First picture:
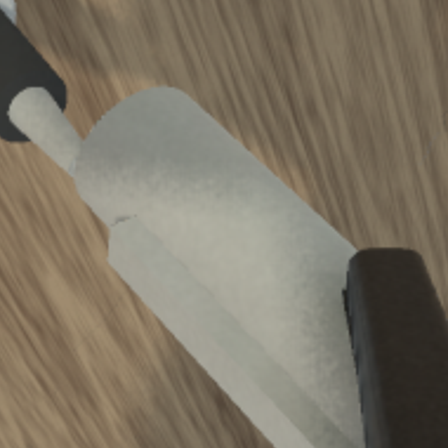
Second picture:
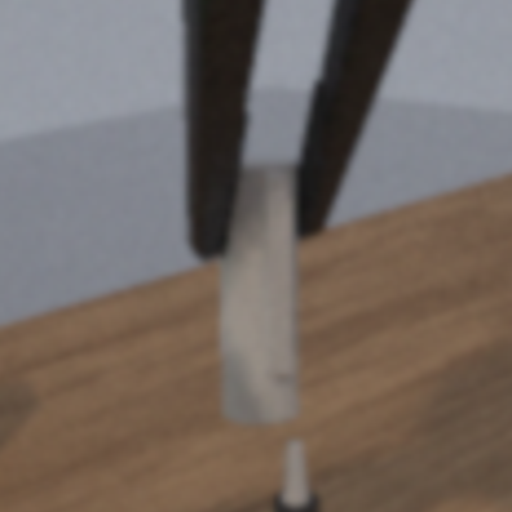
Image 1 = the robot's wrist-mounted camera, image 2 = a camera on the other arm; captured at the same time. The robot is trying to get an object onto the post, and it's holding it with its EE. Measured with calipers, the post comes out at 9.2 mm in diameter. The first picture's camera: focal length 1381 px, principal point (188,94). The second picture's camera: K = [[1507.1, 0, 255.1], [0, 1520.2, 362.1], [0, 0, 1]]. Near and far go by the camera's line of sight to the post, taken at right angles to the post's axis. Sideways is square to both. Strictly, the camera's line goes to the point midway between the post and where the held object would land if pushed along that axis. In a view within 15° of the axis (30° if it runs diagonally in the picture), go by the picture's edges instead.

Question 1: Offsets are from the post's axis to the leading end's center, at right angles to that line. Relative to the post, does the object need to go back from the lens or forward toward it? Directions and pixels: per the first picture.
Back from the lens, 2.7 mm.

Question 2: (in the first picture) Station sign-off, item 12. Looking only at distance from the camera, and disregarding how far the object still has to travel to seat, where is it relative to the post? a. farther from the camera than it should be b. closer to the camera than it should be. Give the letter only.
b

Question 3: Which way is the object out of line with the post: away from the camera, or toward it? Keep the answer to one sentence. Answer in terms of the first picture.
It is out of line toward the camera.

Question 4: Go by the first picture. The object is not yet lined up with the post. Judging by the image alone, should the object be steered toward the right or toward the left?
Toward the left

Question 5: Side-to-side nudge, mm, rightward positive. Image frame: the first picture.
-4.7 mm

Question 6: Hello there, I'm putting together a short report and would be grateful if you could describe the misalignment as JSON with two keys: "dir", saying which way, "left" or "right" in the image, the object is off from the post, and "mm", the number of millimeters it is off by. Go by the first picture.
{"dir": "right", "mm": 4.7}

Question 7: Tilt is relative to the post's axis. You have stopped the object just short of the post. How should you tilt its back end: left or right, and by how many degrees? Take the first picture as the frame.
Left, 1.5°

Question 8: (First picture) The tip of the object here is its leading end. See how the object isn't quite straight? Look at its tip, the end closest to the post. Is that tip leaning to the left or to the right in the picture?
Left

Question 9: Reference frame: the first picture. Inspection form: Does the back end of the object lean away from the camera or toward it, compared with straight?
The back end leans 5.2° away from the camera.

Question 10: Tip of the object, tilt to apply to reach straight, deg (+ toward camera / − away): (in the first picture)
-5.2°
